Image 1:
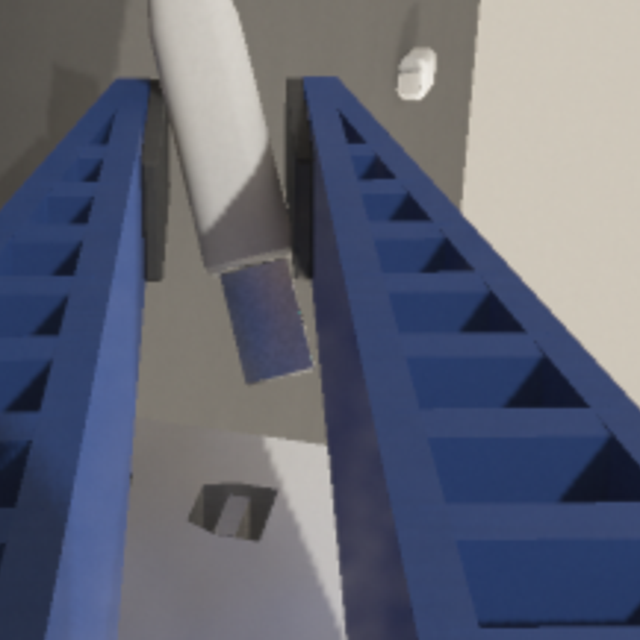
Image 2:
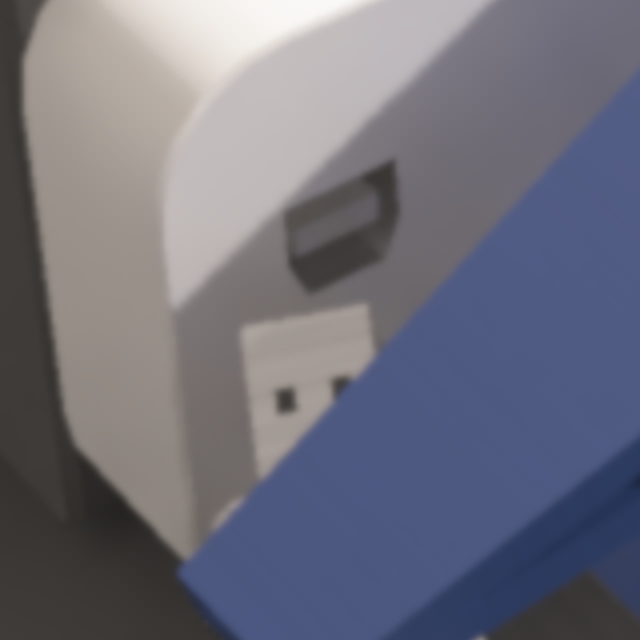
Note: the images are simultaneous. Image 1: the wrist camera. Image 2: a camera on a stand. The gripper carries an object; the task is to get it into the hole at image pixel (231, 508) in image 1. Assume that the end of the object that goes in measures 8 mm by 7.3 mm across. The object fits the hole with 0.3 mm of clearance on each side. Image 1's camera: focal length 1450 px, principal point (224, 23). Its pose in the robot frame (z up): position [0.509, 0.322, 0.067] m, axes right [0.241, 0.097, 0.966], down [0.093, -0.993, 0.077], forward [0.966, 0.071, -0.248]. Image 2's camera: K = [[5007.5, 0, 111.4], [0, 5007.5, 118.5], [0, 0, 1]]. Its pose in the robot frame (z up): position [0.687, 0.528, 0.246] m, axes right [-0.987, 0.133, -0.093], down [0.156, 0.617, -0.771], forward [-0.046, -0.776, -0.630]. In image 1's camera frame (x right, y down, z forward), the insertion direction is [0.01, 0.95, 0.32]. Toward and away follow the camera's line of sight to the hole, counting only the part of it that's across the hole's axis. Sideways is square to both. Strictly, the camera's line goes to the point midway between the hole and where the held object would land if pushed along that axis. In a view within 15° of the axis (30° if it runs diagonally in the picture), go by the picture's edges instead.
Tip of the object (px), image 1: (281, 377)
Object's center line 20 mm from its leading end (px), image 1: (236, 193)
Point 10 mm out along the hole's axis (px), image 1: (231, 425)
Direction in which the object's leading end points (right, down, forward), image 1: [0.24, 0.95, -0.21]
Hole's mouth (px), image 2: (343, 231)
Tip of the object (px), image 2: (314, 339)
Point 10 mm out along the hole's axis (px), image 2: (430, 312)
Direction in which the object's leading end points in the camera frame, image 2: [-0.10, -0.86, 0.51]
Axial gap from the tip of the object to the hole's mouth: 10.6 mm
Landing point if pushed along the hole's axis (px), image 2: (223, 250)
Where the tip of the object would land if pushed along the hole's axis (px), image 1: (280, 462)
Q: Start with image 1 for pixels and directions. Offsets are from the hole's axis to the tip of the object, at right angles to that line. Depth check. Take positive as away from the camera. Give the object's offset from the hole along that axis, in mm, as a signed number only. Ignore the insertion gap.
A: +7.9
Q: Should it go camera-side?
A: Yes.
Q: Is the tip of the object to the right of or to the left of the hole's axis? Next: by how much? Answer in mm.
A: Right, 5.1 mm
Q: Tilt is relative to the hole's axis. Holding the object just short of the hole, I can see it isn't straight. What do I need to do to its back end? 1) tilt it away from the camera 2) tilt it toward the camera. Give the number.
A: 2
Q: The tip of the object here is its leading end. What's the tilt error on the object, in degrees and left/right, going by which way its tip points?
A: 14° right
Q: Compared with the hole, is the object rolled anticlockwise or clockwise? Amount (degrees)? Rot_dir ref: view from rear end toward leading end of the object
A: Anticlockwise, 15°
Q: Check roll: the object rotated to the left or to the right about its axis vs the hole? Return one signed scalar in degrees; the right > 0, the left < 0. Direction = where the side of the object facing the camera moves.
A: 15
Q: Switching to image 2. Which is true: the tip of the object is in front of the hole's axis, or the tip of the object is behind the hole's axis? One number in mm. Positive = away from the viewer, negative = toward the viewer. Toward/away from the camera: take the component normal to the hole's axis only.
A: -7.1
